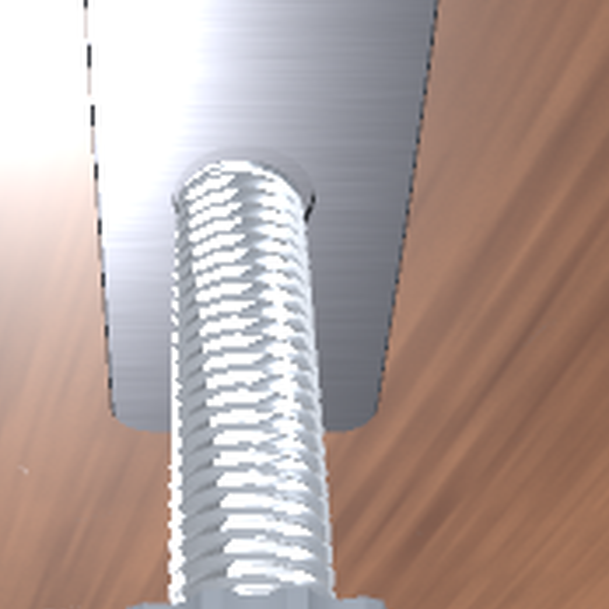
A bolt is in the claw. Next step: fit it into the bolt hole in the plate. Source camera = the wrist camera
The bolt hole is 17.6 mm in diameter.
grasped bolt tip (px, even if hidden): x=239, y=205
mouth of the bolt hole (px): x=243, y=199
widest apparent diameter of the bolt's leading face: 117 px
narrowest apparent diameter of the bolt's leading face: 87 px
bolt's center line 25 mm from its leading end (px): x=244, y=358
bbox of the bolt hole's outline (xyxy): [173, 145, 314, 250]
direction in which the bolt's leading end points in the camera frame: [0.00, -0.69, 0.72]
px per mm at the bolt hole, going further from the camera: 6.0
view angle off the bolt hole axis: 42°
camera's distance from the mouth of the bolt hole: 16.2 cm
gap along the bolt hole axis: 0.12 cm
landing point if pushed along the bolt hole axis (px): x=239, y=199
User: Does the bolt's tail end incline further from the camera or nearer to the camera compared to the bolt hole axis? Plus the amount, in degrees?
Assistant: 0°
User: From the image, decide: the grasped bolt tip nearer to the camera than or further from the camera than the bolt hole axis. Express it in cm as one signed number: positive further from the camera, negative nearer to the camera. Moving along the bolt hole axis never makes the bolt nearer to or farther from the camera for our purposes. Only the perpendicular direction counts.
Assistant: -0.01
